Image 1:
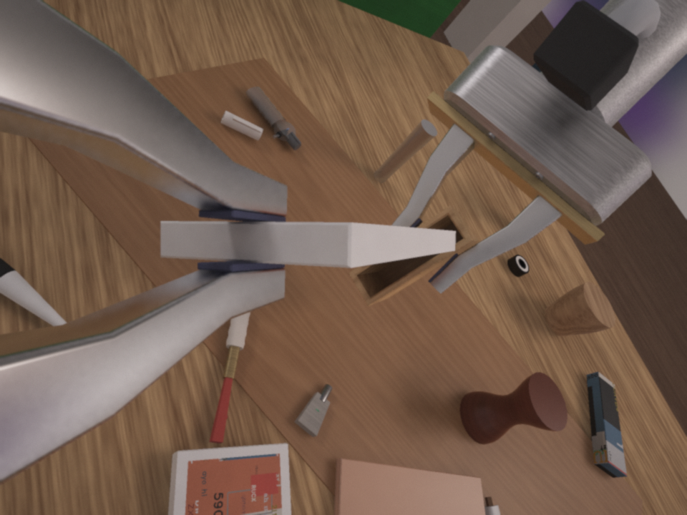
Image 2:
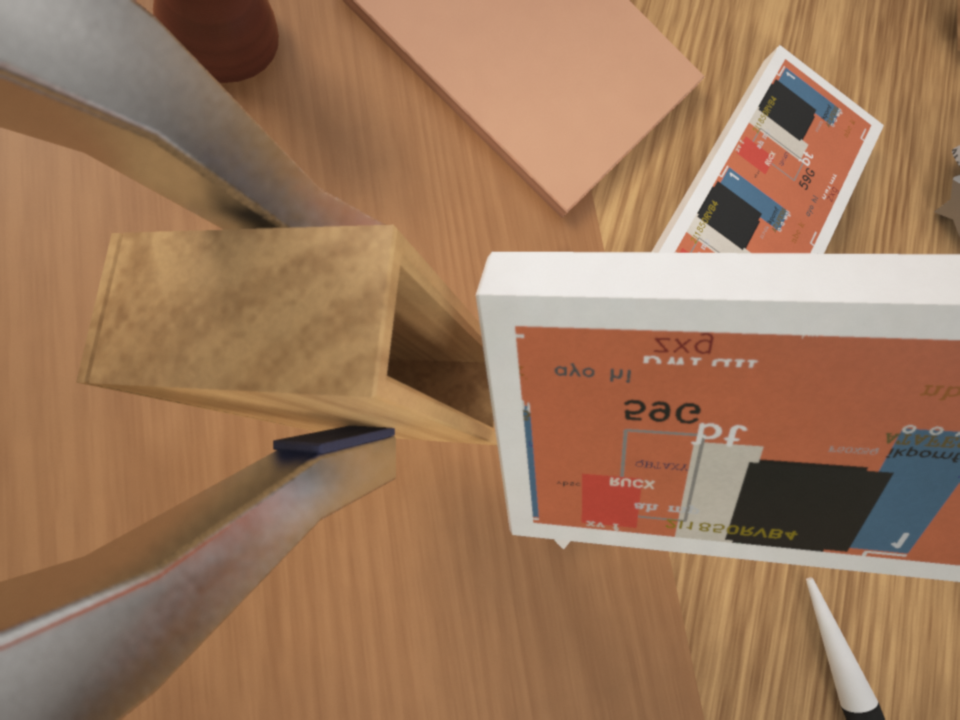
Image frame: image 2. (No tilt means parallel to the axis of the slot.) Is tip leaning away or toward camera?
toward

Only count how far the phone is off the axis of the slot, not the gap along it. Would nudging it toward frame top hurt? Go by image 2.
No

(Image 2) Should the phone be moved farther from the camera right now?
Yes

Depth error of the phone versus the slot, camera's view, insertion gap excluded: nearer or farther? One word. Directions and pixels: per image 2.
nearer

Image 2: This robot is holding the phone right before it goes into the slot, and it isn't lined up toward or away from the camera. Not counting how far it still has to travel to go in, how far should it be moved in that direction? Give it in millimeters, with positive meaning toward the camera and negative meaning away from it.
-6 mm
